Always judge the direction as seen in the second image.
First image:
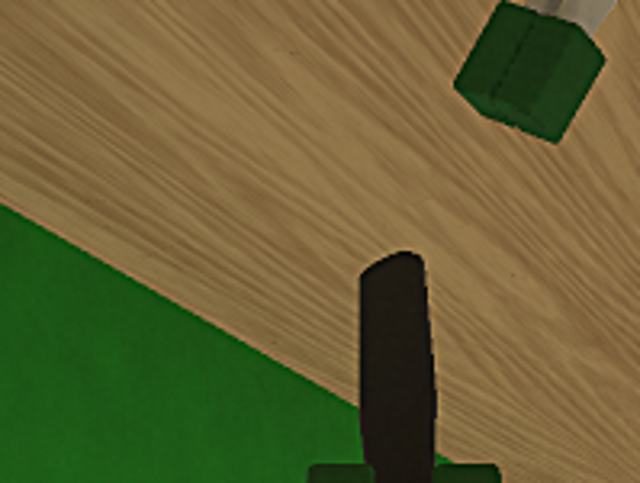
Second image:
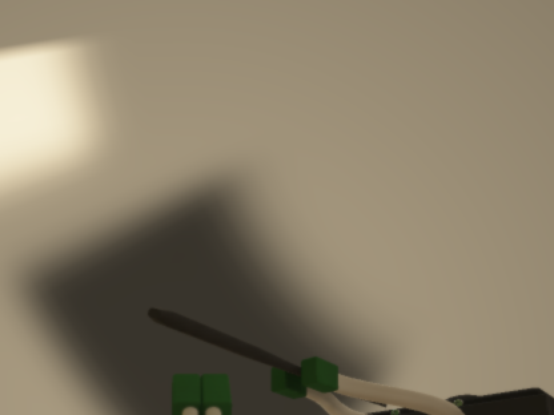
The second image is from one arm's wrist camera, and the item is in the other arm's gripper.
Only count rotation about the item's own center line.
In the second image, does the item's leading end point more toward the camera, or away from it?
toward
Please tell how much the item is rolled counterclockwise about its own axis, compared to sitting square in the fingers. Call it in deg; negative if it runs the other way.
-26
